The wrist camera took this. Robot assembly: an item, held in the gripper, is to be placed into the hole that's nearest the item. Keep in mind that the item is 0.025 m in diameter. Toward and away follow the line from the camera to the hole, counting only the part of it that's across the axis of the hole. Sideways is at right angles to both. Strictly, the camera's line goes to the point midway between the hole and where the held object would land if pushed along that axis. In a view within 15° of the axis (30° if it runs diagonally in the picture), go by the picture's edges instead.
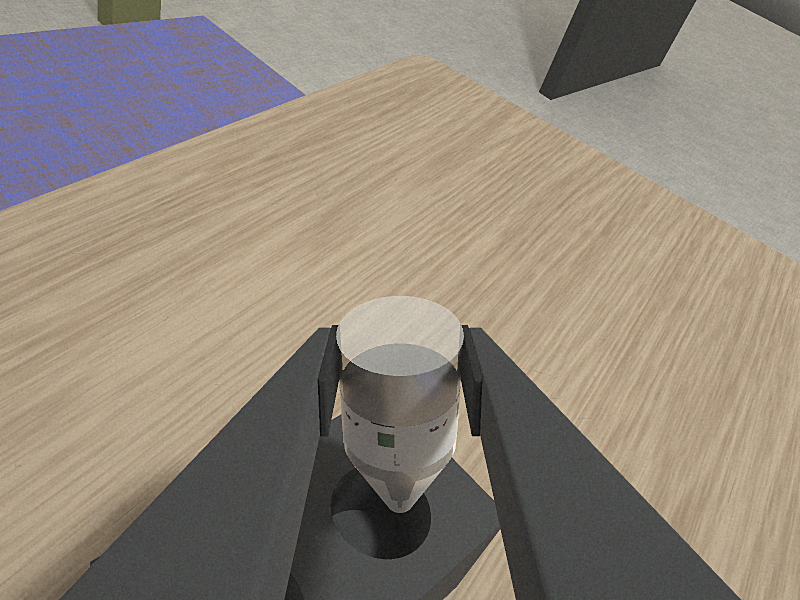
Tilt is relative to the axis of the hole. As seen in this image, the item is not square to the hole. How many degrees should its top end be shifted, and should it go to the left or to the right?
17 degrees, to the right
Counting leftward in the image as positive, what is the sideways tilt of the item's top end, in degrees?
17°
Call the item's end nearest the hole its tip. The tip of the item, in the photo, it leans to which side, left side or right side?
right
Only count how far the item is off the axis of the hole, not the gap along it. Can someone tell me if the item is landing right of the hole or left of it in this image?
It's landing right of it.
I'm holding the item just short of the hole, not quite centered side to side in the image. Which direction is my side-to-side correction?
Leftward.
